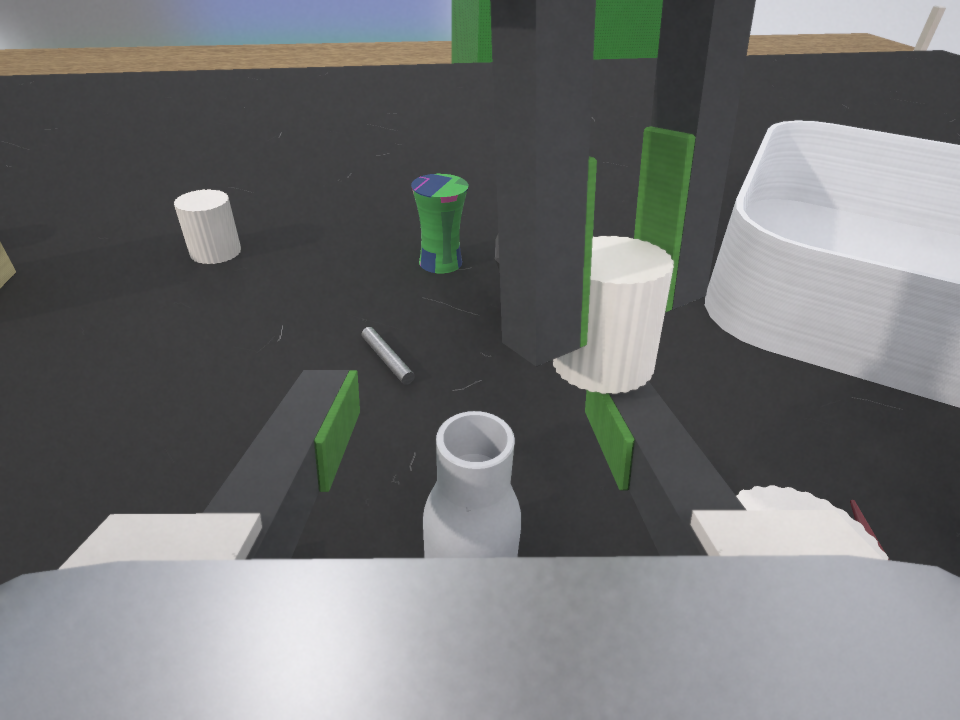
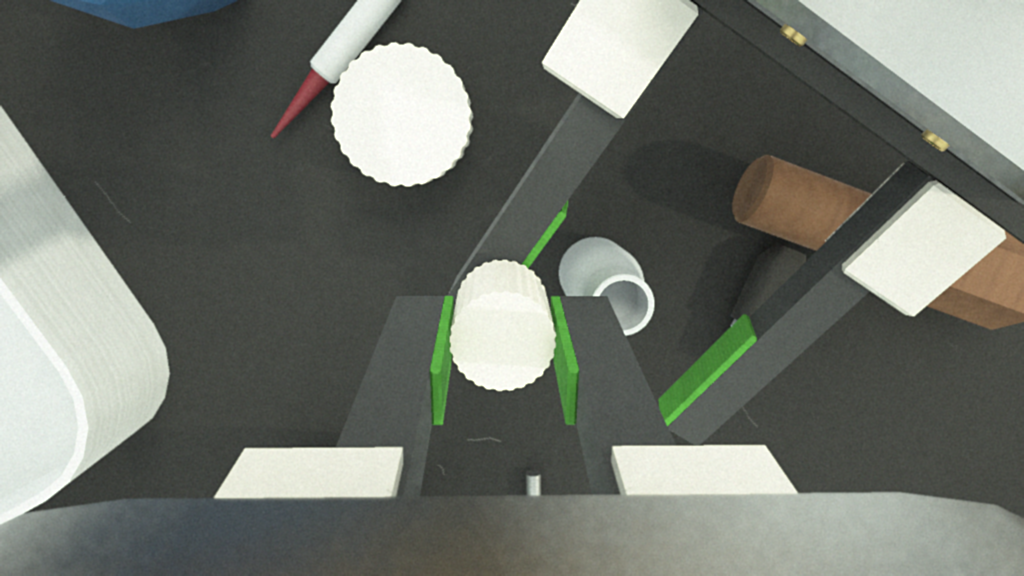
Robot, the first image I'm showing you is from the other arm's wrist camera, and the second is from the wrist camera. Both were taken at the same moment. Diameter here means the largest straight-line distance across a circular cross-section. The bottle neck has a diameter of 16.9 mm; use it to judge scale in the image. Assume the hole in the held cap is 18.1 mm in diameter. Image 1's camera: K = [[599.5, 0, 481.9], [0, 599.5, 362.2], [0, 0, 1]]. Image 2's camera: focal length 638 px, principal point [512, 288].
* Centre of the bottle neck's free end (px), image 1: [475, 437]
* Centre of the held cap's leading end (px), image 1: [602, 363]
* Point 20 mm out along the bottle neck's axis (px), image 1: [478, 366]
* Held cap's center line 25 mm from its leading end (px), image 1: [615, 262]
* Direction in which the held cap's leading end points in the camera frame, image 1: [0.01, 0.82, 0.57]
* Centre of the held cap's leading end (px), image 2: [501, 303]
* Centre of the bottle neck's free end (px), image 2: [622, 305]
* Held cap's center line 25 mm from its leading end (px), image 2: [502, 340]
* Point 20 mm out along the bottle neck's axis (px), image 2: [639, 325]
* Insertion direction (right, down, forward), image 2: [-0.03, -0.20, 0.98]
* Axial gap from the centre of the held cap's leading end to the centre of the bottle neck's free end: 9.0 mm
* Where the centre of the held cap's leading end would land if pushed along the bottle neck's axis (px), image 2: [501, 295]
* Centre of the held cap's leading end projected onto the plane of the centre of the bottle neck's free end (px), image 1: [596, 392]
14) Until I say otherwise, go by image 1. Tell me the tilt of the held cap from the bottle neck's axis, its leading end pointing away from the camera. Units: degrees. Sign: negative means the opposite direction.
-4
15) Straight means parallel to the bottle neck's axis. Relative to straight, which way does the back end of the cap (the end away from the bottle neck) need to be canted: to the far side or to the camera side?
Camera side
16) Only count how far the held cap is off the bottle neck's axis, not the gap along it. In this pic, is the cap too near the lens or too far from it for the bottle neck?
Too far
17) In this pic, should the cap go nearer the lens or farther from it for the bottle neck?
Nearer
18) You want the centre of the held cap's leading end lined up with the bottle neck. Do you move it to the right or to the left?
Left
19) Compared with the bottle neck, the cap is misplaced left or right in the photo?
Right
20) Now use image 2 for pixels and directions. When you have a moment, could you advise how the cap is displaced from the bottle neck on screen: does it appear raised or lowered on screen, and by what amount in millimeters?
Raised, 2.9 mm
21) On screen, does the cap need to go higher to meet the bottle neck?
No
